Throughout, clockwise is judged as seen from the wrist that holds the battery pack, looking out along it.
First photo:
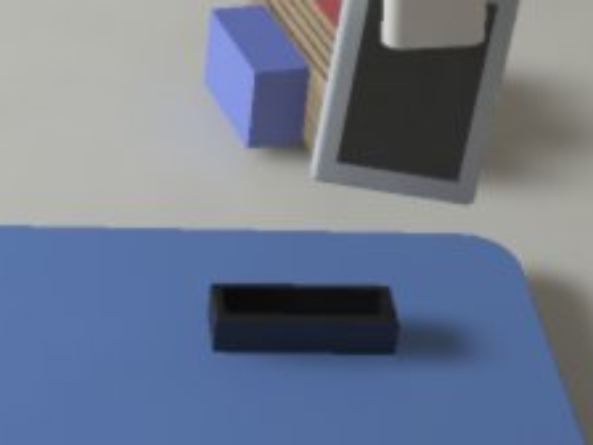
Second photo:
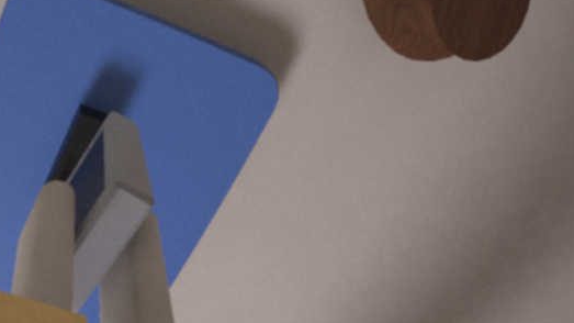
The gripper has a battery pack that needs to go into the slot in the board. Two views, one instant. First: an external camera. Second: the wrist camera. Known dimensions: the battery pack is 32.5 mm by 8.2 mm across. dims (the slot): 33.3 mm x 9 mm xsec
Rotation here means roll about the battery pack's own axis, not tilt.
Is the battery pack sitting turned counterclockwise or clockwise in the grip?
Clockwise
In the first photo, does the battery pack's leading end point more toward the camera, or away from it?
Away
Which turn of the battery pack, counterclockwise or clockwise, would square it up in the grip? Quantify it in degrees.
8° counterclockwise
